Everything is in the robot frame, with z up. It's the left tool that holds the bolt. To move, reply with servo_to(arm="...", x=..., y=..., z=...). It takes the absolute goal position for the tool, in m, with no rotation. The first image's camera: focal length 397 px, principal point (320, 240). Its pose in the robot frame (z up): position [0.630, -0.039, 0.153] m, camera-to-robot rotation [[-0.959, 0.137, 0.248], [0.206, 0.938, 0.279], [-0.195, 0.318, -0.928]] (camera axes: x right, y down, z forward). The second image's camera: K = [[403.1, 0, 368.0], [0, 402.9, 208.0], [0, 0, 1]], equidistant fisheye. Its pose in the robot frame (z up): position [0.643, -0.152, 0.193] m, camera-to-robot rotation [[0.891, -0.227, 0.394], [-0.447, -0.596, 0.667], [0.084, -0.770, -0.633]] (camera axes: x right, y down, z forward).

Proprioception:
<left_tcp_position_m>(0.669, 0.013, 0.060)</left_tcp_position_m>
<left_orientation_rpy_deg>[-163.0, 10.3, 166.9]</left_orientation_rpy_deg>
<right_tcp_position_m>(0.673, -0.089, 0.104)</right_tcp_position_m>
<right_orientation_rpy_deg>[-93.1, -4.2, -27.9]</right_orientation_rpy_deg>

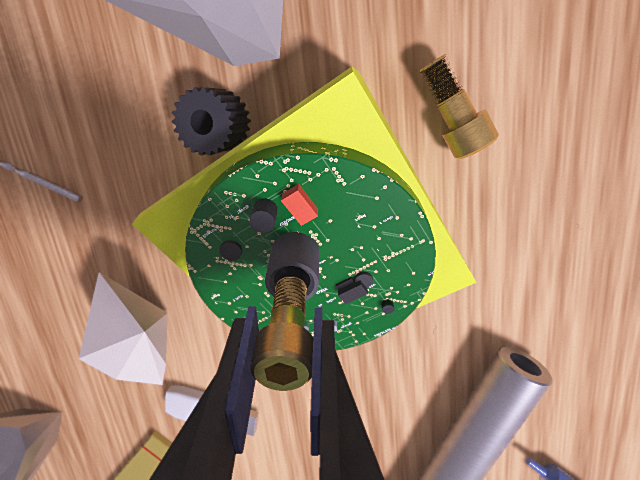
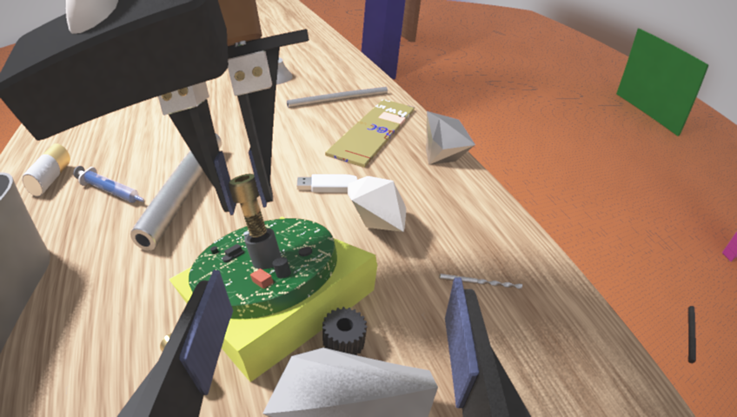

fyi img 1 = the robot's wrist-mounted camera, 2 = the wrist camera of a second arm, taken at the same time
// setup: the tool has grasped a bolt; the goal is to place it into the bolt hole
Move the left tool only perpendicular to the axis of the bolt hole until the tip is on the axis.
servo_to(arm="left", x=0.669, y=0.013, z=0.060)
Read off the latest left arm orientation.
[-163.0, 10.3, 166.9]
